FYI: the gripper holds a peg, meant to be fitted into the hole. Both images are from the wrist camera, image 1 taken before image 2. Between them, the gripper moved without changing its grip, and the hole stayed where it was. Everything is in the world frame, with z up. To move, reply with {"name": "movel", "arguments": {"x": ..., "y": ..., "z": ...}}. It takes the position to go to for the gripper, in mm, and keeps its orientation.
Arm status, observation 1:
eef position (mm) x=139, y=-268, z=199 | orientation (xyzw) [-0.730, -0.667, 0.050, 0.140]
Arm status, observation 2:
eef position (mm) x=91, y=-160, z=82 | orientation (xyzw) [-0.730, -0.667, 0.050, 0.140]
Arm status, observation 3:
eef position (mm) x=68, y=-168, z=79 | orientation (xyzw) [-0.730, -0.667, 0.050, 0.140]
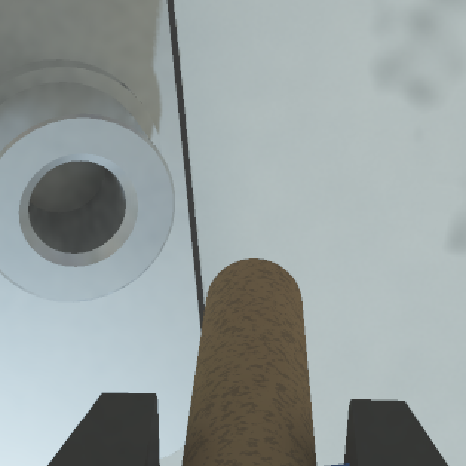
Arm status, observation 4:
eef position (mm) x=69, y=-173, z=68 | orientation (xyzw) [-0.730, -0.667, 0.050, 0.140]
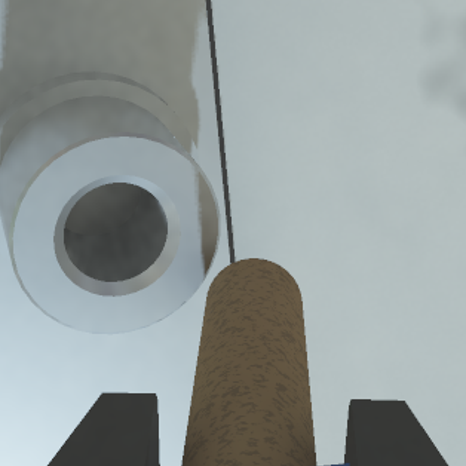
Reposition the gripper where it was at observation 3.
{"name": "movel", "arguments": {"x": 68, "y": -168, "z": 79}}
